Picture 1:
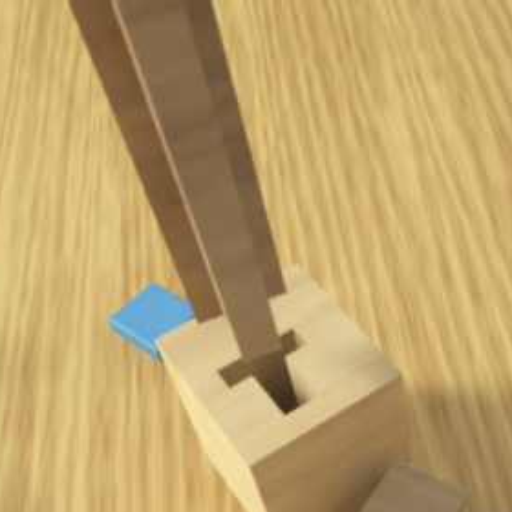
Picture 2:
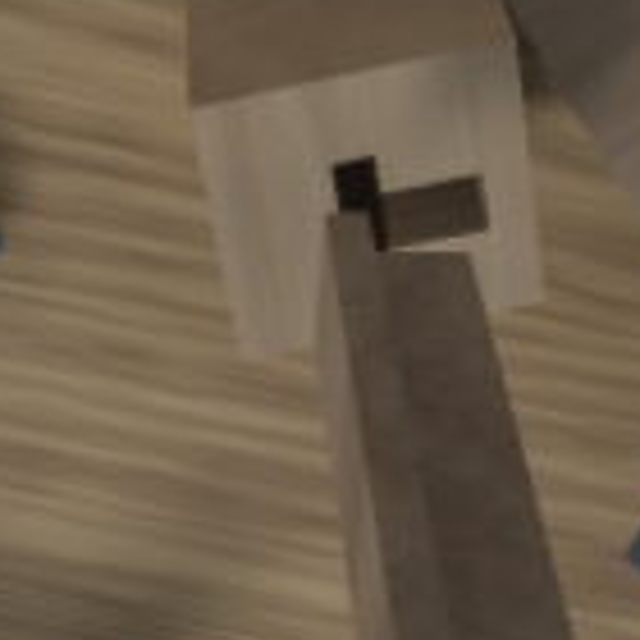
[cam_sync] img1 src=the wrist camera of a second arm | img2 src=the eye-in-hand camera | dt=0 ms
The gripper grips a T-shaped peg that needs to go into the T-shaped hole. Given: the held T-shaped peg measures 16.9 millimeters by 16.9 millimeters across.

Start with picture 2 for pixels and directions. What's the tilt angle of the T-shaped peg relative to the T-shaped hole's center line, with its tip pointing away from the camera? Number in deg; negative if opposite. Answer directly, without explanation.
-1

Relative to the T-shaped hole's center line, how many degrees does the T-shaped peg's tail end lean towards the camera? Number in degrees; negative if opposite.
-1

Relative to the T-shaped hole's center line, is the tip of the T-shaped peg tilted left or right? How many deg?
left, 1°

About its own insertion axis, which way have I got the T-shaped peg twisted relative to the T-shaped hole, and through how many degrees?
Clockwise, through 13 degrees.

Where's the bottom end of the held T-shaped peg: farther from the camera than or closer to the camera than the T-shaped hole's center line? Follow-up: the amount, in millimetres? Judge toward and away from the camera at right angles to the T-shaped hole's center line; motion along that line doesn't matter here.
farther, 1.0 mm

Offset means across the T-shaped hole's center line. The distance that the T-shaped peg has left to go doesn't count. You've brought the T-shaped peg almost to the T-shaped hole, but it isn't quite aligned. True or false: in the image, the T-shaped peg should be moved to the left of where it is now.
False

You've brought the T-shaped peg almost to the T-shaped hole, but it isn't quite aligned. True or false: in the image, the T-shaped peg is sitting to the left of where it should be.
True
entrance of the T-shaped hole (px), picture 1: (277, 376)
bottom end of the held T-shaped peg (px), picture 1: (249, 323)
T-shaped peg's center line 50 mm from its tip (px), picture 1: (165, 66)
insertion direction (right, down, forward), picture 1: [0.07, 0.56, 0.83]
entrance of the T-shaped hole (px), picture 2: (413, 216)
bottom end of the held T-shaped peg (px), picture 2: (392, 279)
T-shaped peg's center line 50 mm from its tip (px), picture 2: (442, 518)
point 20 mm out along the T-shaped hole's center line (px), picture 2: (430, 293)
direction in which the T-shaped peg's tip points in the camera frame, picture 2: [0.02, -0.64, 0.77]
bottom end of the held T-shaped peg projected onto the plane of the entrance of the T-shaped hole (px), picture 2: (383, 231)
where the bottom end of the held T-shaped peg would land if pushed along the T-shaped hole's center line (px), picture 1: (262, 367)
